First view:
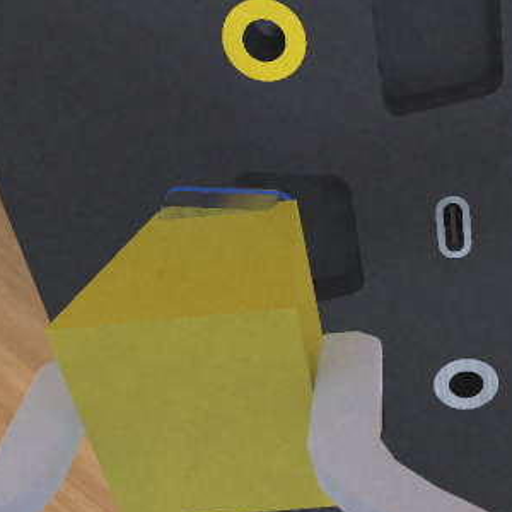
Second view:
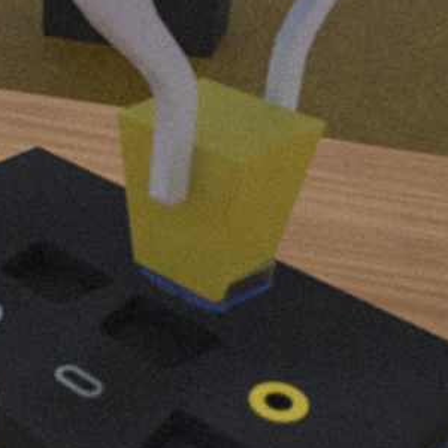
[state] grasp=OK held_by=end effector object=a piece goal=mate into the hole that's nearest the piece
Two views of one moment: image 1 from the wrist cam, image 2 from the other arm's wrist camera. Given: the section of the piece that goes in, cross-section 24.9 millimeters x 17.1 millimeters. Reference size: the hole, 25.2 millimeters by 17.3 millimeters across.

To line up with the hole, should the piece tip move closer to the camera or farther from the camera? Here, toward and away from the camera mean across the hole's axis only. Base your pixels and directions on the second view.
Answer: Closer

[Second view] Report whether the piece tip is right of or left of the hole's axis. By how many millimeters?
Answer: Right, 8 mm

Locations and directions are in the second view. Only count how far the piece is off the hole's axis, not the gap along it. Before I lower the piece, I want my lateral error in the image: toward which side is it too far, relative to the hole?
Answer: The right.
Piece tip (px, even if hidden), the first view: (249, 246)
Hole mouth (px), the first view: (302, 241)
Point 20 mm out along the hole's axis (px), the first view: (290, 313)
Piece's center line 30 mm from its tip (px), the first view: (215, 375)
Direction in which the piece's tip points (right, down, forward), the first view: [-0.03, -0.58, 0.82]
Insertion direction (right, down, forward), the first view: [-0.03, -0.58, 0.82]
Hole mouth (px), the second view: (156, 331)
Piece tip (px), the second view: (198, 293)
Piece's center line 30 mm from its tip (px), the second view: (216, 161)
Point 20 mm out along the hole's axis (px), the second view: (164, 251)
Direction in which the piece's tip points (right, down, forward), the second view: [-0.04, 0.78, 0.62]
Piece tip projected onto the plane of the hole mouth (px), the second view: (193, 331)
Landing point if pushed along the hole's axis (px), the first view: (258, 213)
